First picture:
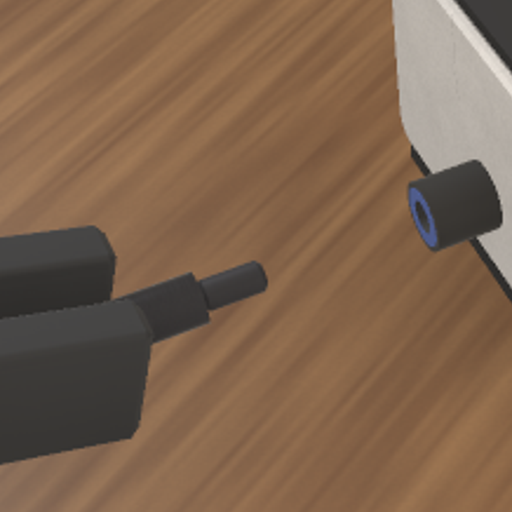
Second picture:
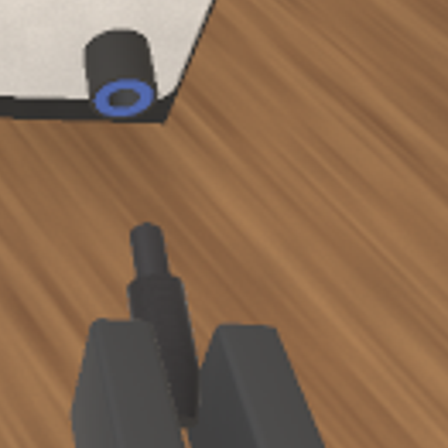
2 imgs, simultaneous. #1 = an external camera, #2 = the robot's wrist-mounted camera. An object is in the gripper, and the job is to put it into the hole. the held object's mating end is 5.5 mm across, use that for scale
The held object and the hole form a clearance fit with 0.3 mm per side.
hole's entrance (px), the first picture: (422, 217)
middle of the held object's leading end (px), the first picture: (263, 274)
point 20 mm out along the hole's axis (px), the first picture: (313, 257)
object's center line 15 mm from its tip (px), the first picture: (175, 306)
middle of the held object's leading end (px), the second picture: (145, 228)
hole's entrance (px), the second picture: (123, 98)
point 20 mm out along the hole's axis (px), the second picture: (137, 186)
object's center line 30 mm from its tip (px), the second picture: (173, 402)
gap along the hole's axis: 28.8 mm
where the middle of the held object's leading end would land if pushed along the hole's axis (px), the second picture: (123, 97)
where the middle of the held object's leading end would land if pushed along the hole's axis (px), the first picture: (422, 216)
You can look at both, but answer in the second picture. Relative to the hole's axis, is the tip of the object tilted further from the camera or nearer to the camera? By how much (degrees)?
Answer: 0 degrees
